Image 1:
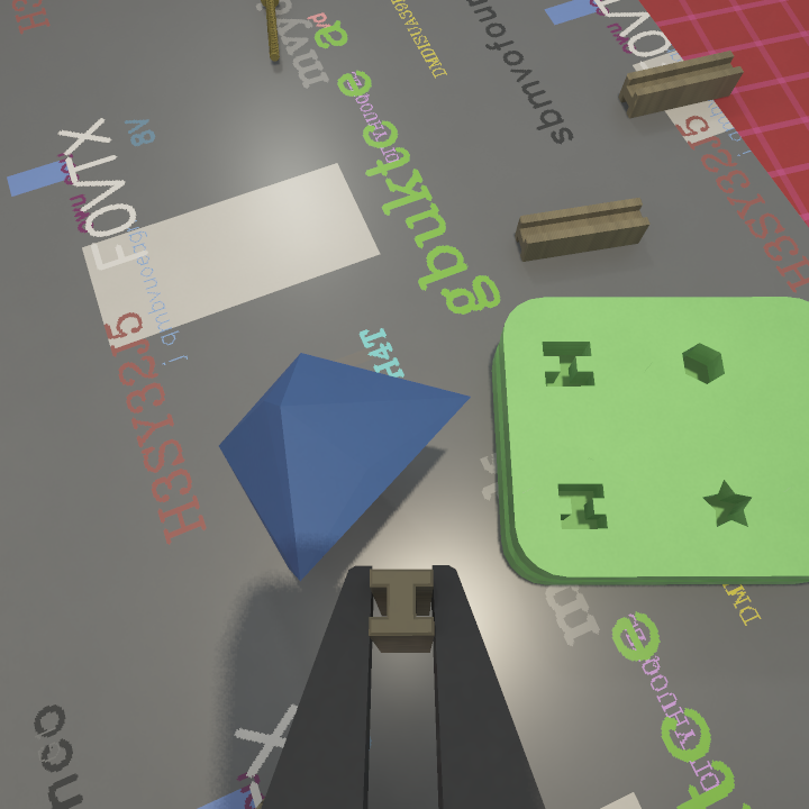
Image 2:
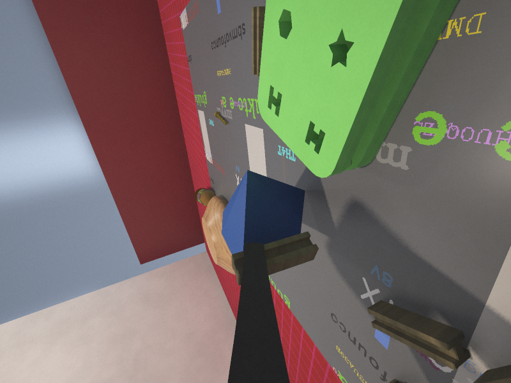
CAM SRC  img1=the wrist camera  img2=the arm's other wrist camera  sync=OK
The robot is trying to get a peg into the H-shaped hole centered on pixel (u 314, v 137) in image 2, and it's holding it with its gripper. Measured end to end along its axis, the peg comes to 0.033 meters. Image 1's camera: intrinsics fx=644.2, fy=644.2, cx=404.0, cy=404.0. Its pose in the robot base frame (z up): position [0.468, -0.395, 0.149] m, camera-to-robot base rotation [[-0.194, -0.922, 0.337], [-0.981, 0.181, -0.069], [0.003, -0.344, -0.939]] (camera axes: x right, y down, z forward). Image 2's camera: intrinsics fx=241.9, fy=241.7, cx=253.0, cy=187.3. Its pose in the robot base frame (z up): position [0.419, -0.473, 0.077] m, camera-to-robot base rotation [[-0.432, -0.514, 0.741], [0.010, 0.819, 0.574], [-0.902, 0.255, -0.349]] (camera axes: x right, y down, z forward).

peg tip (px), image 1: [405, 627]
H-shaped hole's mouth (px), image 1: [582, 506]
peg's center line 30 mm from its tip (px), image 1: [401, 604]
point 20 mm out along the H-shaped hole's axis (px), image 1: [612, 483]
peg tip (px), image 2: [311, 245]
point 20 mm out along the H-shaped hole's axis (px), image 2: [267, 148]
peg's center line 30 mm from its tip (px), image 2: [242, 267]
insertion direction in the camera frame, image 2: [0.90, -0.26, 0.35]
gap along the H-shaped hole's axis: 0.71 cm
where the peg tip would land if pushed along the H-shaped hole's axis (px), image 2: [325, 239]
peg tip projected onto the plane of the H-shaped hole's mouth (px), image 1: [405, 628]

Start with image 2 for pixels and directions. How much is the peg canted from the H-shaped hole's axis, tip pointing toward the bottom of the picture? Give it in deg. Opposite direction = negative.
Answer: 3

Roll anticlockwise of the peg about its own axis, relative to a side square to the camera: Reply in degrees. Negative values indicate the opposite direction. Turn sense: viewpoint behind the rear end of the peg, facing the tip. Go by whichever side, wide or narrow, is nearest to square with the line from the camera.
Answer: 25

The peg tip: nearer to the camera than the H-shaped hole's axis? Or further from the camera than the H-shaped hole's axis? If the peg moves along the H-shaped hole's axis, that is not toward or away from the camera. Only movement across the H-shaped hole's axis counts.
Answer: further

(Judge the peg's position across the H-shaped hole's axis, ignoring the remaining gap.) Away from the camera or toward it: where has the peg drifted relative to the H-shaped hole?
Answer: Away from it

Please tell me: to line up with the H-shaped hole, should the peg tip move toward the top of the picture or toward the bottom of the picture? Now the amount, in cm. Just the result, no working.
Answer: up, 3.97 cm

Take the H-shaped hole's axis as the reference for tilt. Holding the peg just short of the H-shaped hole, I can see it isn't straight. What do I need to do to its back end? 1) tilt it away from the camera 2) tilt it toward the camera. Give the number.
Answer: 2

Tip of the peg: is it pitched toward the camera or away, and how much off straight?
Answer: Toward, 4°

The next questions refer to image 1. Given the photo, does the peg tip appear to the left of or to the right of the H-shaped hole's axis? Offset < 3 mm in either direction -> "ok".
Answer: left

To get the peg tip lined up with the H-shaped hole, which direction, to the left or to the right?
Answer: right
